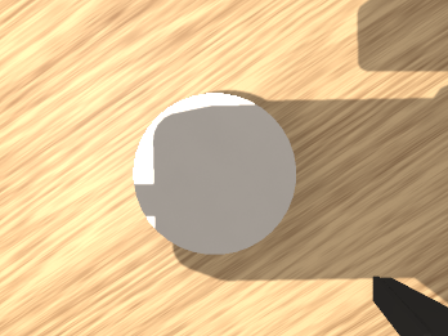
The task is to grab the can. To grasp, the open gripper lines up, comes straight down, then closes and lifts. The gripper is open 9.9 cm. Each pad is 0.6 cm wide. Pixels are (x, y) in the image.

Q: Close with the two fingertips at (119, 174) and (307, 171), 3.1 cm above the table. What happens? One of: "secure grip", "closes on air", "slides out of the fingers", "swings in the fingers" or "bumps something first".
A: secure grip
